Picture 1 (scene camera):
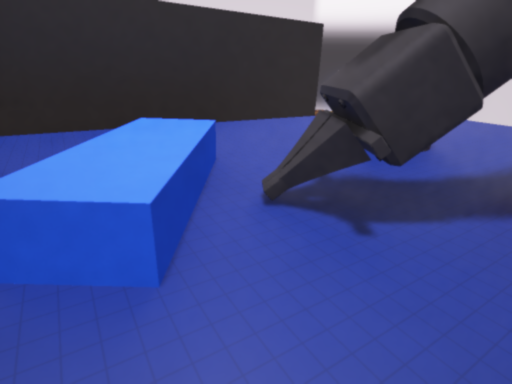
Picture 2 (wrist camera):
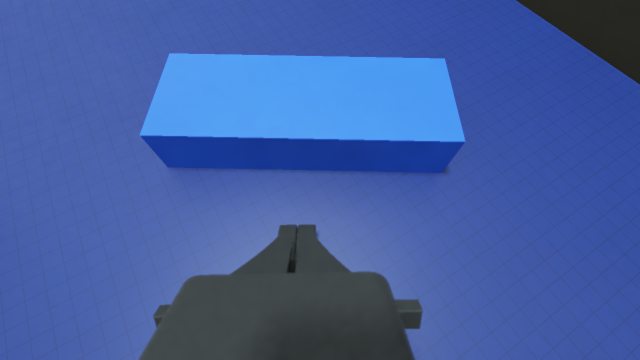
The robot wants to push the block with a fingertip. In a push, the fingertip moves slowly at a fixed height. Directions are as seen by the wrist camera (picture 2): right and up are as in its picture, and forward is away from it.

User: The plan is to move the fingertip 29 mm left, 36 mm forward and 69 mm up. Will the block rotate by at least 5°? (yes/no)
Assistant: yes

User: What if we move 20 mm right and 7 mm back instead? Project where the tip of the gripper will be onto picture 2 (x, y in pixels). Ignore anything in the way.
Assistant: [336, 233]

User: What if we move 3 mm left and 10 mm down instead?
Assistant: [292, 250]
